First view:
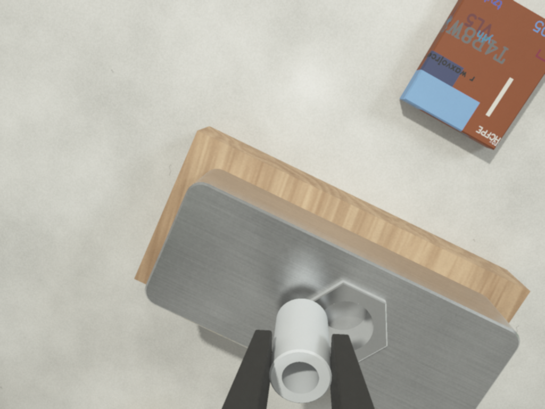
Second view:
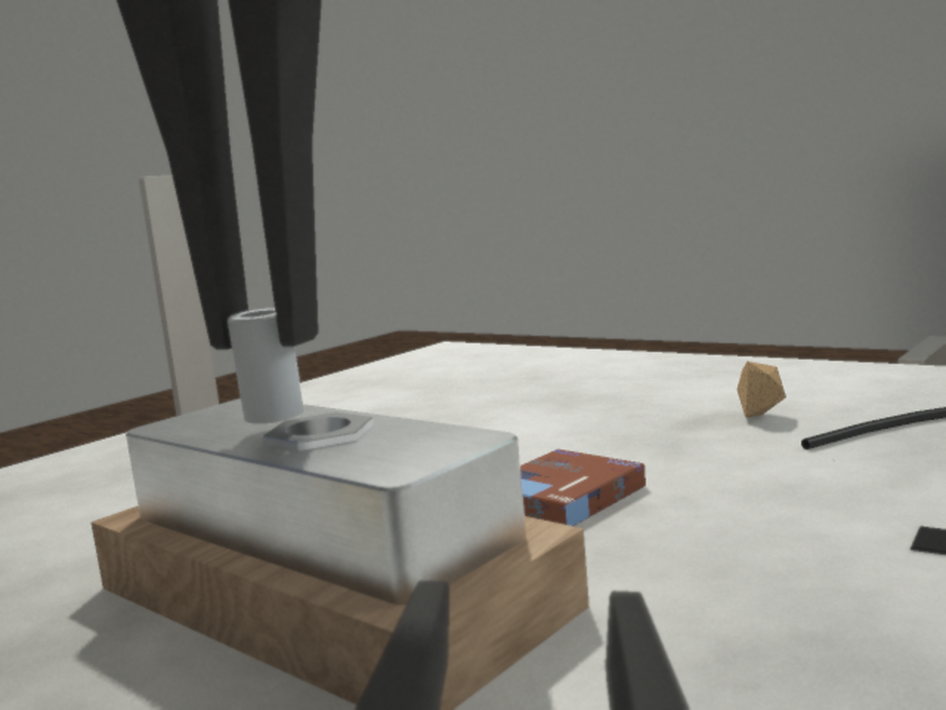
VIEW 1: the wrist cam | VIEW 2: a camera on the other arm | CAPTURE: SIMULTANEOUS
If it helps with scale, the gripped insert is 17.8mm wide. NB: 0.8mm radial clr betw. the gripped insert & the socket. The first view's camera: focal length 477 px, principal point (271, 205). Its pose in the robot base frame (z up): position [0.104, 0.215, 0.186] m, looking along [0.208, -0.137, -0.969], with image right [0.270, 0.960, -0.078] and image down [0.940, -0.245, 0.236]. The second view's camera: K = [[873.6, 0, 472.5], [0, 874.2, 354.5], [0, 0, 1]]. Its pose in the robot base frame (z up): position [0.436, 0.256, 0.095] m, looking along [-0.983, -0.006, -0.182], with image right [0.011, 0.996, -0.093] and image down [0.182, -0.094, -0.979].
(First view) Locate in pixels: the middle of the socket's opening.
(345, 326)

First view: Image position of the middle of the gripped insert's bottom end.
(301, 321)

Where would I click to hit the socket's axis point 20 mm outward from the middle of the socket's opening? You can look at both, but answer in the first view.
(350, 357)

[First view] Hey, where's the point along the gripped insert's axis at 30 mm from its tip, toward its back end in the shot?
(300, 375)

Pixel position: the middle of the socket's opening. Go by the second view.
(318, 426)

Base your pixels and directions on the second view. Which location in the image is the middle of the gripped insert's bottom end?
(274, 414)

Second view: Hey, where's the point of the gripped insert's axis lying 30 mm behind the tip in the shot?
(258, 317)

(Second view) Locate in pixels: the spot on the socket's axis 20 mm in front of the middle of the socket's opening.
(309, 359)

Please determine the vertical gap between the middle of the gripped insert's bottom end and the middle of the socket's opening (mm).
3.1 mm

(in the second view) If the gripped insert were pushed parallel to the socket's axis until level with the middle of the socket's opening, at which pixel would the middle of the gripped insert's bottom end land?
(275, 424)

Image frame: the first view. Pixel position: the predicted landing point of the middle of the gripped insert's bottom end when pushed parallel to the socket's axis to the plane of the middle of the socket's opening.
(302, 317)

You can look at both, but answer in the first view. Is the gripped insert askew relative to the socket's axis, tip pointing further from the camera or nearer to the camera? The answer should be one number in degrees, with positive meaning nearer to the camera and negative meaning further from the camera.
+3

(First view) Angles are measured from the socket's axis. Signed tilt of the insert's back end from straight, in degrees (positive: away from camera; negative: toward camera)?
+3°

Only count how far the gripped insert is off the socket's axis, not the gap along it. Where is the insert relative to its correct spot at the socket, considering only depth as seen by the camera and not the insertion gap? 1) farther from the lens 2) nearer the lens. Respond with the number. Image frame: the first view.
2

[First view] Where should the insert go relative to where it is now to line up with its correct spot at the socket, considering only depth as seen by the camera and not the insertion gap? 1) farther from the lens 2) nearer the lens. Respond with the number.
1

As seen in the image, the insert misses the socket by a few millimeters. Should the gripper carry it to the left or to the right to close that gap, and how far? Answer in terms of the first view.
To the right, 15.1 mm

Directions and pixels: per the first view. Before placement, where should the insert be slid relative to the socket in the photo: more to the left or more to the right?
It should be slid more to the right.

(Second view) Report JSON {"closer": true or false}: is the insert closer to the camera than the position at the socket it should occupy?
{"closer": false}
